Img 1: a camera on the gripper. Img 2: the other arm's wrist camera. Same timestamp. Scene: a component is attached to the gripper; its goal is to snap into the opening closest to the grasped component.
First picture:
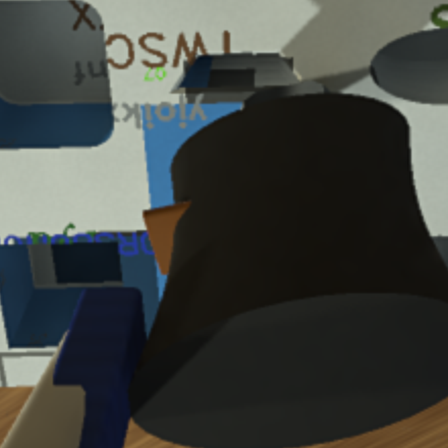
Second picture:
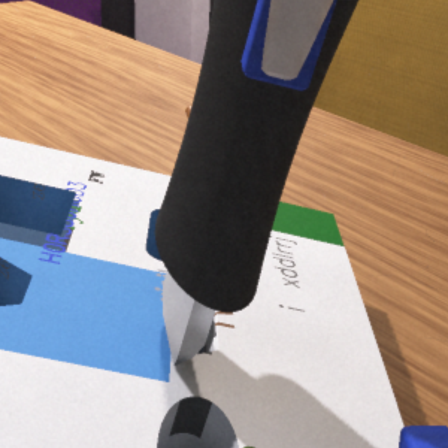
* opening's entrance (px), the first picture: (239, 71)
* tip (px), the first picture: (285, 97)
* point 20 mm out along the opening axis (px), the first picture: (233, 121)
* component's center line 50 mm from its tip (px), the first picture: (298, 262)
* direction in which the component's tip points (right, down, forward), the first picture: [-0.05, -0.39, 0.92]
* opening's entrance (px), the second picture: (200, 325)
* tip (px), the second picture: (178, 340)
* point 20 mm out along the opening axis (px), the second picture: (225, 241)
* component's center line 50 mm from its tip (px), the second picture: (250, 94)
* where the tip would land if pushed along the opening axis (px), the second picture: (177, 343)
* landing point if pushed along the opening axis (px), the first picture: (285, 95)
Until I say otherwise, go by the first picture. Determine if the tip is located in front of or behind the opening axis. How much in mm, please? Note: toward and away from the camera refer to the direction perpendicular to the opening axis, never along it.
behind, 3.8 mm
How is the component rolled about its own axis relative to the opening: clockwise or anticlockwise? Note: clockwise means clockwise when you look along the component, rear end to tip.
anticlockwise
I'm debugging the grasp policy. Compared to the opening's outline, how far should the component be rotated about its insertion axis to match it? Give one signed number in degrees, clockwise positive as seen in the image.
11°
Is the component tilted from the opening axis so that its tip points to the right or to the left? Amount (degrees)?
left, 1°
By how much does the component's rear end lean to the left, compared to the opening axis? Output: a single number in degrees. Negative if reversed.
-1
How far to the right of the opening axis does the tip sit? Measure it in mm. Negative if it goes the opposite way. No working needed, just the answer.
8.1
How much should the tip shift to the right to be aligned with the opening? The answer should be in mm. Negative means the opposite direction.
-8.1
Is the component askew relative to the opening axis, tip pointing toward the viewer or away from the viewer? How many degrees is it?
0°
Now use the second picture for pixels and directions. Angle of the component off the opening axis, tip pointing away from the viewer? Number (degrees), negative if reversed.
1
